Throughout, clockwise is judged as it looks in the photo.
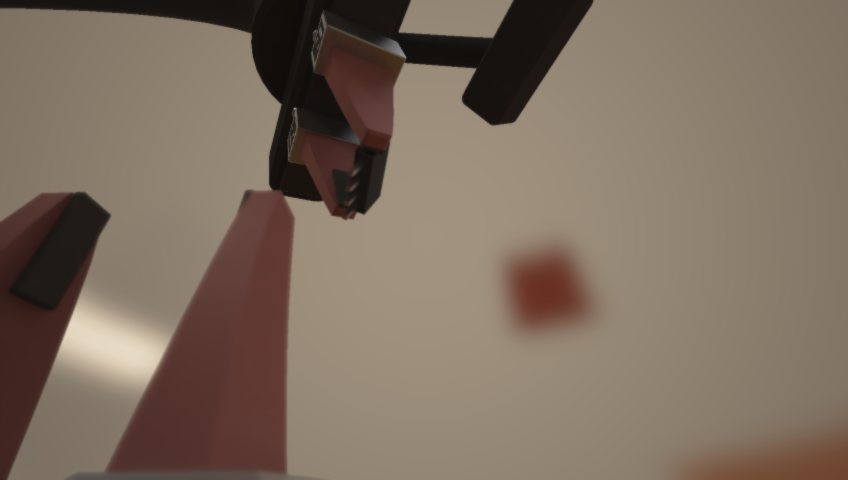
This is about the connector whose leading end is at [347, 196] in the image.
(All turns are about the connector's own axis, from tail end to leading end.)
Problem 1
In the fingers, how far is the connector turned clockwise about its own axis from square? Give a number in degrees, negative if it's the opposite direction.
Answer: -13.5
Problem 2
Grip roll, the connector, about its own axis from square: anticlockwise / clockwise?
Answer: anticlockwise
